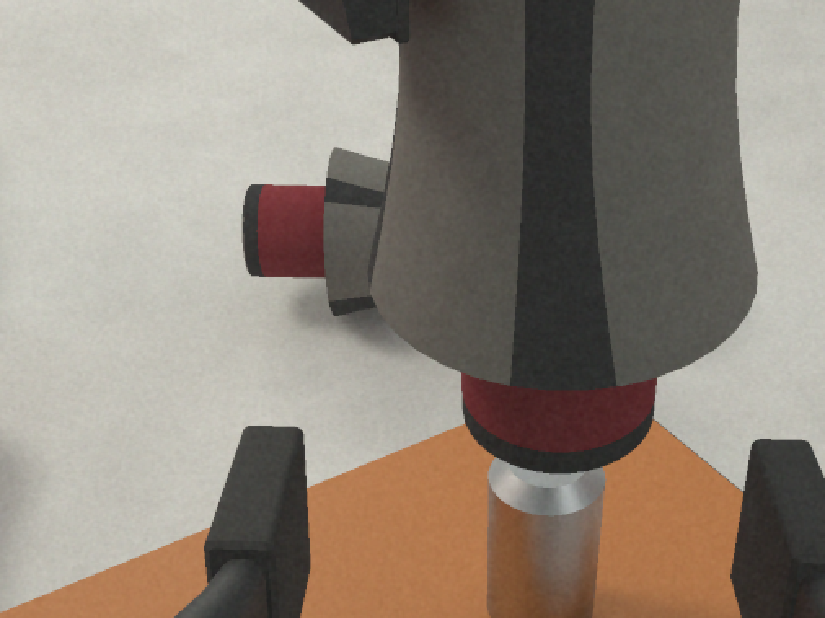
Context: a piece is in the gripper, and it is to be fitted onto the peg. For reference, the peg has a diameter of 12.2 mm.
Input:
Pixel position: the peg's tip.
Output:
(547,461)

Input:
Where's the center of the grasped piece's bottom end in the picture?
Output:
(558,408)

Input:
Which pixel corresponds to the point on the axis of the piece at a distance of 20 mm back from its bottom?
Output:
(562,225)

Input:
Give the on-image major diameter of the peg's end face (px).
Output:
79

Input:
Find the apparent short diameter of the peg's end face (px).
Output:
51

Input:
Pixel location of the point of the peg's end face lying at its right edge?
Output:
(587,463)

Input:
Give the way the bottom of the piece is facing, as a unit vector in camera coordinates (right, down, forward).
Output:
[0.01, 0.72, 0.69]

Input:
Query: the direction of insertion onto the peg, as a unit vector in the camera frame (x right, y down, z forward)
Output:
[-0.02, 0.77, 0.64]

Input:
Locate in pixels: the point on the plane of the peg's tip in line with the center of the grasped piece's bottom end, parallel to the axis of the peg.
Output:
(552,508)

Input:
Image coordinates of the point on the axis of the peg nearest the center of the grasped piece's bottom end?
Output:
(552,362)

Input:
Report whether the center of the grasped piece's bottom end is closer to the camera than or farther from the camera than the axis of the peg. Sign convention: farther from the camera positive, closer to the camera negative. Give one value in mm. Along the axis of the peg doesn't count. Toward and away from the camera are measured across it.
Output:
-7

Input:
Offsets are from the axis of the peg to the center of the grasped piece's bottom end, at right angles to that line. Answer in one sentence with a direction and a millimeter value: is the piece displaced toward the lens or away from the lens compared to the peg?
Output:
It is displaced 7 mm toward the lens.

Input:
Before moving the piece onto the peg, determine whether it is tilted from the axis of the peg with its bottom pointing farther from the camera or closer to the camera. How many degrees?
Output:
4° farther

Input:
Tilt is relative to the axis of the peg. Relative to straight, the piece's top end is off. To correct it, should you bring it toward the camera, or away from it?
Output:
away

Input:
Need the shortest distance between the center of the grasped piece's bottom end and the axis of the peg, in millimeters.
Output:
7
